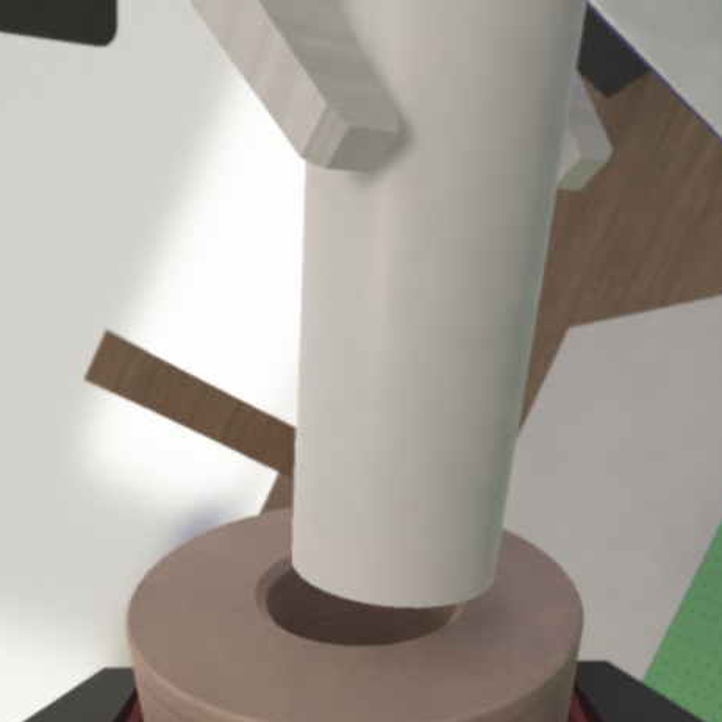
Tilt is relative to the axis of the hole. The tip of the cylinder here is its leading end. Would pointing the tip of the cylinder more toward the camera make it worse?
Yes
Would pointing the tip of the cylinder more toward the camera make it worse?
Yes
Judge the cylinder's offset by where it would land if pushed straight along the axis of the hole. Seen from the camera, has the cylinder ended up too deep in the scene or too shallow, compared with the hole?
Too shallow
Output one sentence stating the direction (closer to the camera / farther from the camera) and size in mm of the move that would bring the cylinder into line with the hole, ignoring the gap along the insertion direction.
Move it 4 mm farther from the camera.
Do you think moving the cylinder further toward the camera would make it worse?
Yes
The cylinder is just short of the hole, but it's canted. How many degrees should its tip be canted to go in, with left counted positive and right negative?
-4.2°
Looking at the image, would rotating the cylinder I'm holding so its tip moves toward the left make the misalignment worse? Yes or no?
Yes
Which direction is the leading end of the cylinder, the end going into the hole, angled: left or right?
left
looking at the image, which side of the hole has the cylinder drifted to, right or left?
right
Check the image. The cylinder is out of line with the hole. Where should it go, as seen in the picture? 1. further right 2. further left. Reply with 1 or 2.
2
